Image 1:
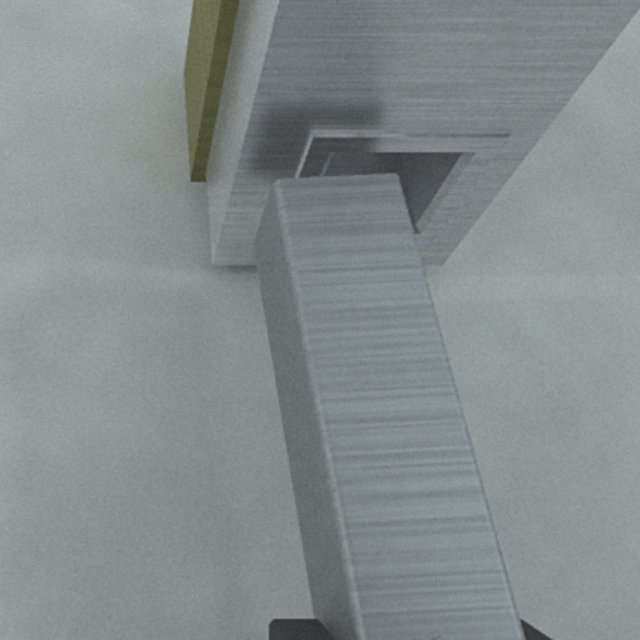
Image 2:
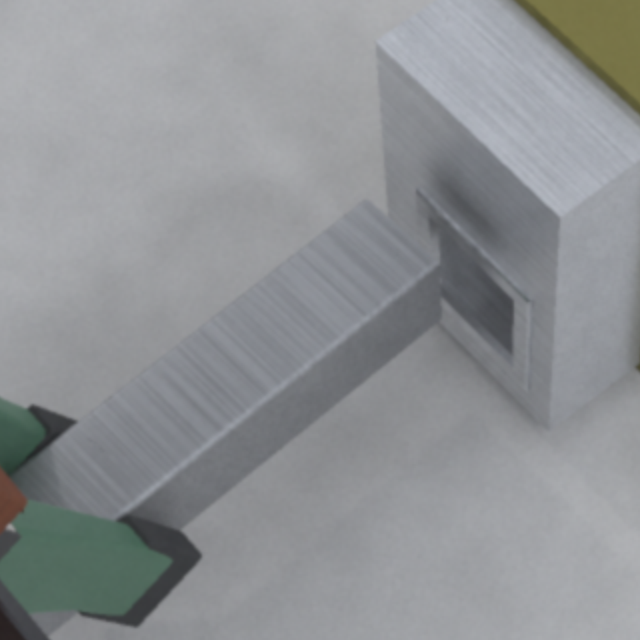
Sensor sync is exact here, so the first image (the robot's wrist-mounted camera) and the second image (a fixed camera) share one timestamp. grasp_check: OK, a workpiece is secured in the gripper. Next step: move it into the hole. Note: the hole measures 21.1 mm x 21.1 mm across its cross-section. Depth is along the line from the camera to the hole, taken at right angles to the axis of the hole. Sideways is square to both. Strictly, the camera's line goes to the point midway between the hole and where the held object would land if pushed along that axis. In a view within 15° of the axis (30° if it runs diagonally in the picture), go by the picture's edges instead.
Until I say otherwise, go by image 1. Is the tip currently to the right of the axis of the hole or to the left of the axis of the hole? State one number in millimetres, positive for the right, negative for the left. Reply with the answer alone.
-9.6
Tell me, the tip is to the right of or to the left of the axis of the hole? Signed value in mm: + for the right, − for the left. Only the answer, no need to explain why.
-9.6
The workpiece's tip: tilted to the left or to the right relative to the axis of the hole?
Left
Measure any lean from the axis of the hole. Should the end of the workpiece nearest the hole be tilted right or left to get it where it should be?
right
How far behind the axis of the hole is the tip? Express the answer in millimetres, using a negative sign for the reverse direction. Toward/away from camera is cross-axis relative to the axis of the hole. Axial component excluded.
-7.8
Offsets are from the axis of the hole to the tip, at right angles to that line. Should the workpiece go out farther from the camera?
Yes
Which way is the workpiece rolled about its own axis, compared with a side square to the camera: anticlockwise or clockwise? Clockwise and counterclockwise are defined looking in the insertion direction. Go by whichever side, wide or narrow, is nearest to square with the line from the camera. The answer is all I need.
Clockwise
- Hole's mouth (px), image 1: [378, 196]
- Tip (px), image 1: [321, 213]
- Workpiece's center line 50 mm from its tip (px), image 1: [385, 511]
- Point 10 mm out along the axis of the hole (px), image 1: [388, 244]
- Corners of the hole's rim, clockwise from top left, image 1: [335, 157], [465, 157], [416, 230], [304, 230]
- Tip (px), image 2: [403, 260]
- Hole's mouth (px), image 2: [471, 293]
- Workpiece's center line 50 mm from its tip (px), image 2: [195, 424]
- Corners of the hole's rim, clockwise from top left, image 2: [433, 224], [509, 299], [508, 360], [435, 287]
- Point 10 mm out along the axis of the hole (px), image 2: [429, 323]
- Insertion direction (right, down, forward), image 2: [0.77, -0.58, 0.26]
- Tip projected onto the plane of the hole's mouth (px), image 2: [429, 241]
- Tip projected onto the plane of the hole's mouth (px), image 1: [316, 183]
